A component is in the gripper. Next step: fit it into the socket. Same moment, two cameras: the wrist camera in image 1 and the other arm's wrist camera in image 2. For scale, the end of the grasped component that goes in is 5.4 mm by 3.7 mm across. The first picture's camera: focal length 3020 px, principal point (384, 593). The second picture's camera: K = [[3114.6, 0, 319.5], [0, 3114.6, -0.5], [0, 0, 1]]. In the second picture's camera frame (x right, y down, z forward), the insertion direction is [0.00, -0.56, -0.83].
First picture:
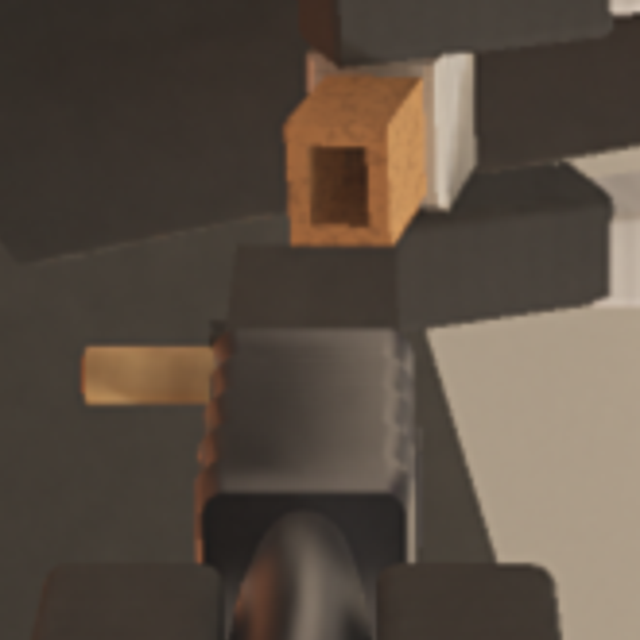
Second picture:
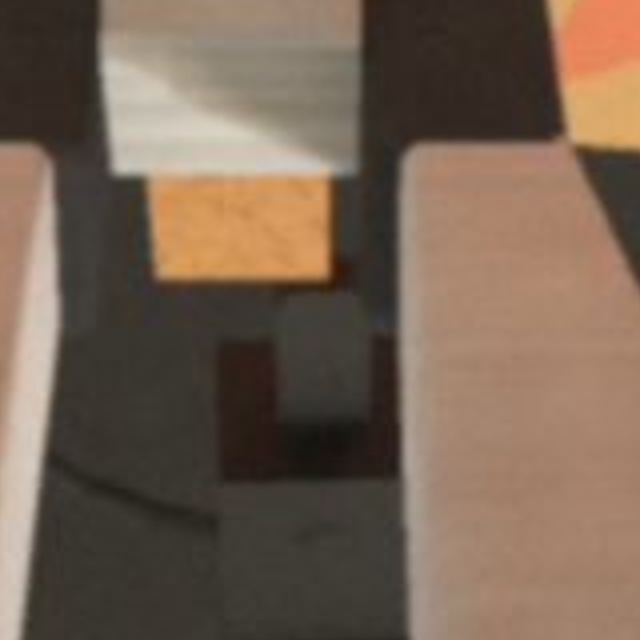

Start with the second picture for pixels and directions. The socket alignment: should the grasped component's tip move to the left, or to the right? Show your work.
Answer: Tip at (321, 274), socket at (242, 216)
Gap along the axis ≈ 6.5 mm
Pushed straight in, it lands at (322, 216)
Its miss has a component of 79.3 px to the right
Scale that way ≈ 18.36 px/mm
Offset = 79.3 / 18.36 = 4.3 mm
So: left
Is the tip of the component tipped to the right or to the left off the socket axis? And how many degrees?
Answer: 0°
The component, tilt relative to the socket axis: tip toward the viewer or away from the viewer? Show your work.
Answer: Tip at (321, 274)
30 mm back along its center line: (325, 588)
If it were straight, that would be at (321, 500)
The difference has a component of 92.2 px toward the viewer
At about 14.61 px/mm, that's 92.2 / 14.61 = 6.3 mm
Its rear end leans asin(6.3 / 30) = 12° that way, so its tip points away from the viewer
So: away
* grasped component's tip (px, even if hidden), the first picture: (320, 272)
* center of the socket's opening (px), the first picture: (338, 186)
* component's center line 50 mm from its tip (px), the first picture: (305, 573)
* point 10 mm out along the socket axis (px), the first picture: (306, 230)
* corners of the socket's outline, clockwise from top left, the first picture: (306, 145), (366, 146), (370, 227), (310, 225)
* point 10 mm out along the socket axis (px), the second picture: (246, 303)
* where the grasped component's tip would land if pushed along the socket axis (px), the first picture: (341, 242)
